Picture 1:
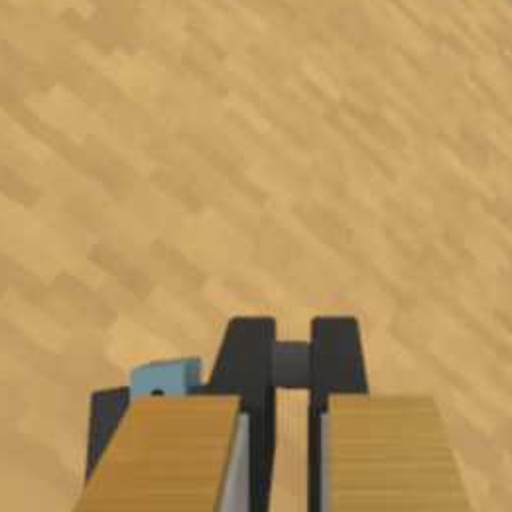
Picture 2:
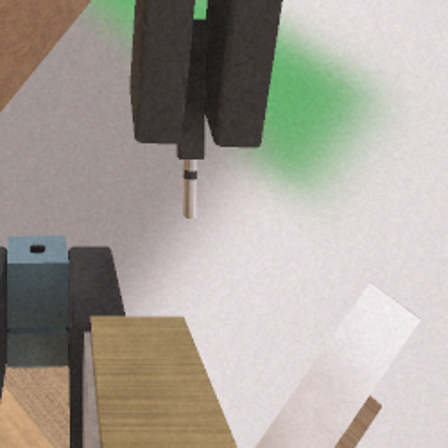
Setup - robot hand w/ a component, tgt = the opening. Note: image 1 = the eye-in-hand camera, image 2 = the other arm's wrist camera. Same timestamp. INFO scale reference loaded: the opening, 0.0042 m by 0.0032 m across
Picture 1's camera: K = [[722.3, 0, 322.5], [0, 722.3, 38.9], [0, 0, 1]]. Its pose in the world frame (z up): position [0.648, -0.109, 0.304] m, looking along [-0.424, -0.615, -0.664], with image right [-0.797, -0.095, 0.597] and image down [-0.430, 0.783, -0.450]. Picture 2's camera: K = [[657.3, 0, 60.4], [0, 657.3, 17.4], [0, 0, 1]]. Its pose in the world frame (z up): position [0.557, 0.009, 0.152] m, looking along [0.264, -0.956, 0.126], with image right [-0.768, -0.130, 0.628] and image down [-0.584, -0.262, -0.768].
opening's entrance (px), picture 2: (37, 248)
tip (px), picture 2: (190, 216)
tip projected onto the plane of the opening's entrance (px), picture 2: (189, 242)
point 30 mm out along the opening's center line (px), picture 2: (37, 115)
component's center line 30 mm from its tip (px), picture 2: (190, 84)
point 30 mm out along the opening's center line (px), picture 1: (121, 422)
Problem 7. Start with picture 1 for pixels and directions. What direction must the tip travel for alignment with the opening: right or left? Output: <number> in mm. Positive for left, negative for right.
34.4
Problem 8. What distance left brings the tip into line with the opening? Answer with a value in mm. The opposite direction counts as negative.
34.4
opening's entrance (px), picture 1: (157, 399)
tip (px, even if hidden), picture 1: (300, 377)
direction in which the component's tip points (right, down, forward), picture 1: [0.02, 0.47, 0.88]
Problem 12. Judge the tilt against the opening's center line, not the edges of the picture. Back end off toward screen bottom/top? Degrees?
Toward screen top, 9.2°
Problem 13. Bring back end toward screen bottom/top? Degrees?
Toward screen bottom, 9.2°
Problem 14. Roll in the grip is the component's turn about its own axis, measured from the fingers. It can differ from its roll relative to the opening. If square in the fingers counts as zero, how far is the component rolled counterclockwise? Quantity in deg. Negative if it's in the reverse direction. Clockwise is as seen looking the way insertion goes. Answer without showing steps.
-0.5
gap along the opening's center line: 6.0 mm
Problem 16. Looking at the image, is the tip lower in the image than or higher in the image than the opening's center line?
higher
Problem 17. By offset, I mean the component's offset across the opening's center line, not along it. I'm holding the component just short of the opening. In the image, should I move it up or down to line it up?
down
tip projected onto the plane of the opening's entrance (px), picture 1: (301, 374)
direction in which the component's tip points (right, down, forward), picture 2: [-0.02, 1.00, -0.09]
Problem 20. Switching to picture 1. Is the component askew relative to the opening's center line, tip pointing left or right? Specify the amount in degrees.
left, 0.5°
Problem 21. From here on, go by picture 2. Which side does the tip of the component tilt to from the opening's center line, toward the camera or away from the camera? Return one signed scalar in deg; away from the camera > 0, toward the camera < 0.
-9.3
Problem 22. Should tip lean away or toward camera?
away
